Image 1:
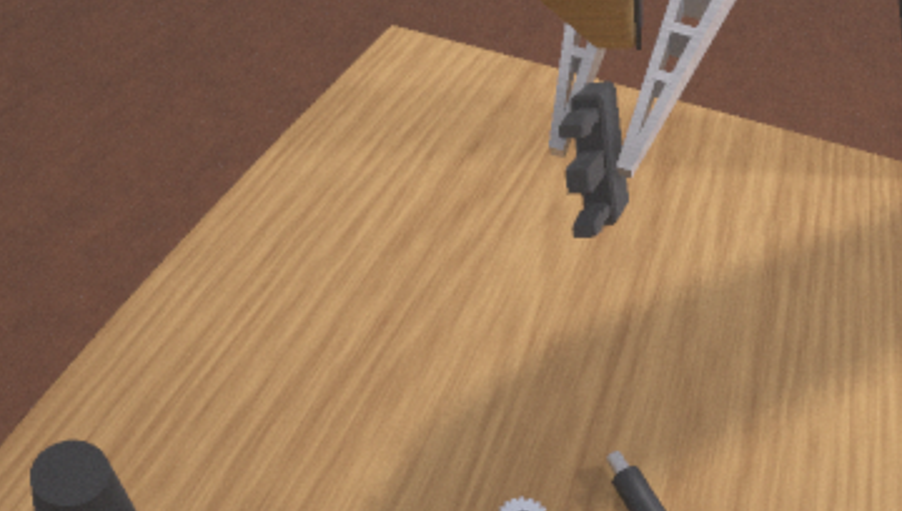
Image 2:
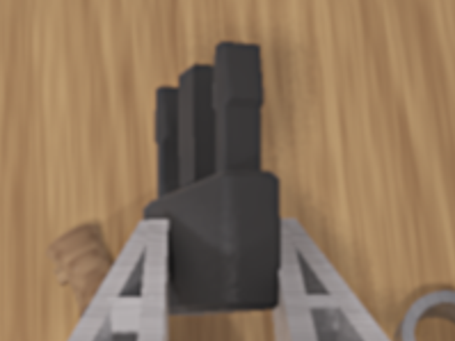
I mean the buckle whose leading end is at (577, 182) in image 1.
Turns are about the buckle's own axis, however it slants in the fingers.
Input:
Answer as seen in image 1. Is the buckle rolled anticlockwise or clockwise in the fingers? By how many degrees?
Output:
Anticlockwise, 21°

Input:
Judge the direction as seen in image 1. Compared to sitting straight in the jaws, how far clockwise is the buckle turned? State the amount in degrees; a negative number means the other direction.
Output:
-21

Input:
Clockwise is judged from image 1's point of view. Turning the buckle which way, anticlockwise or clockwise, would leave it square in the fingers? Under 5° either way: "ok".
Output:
Clockwise

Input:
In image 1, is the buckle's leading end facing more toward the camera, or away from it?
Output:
Toward

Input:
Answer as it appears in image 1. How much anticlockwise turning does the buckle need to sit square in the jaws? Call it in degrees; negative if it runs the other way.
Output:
-21
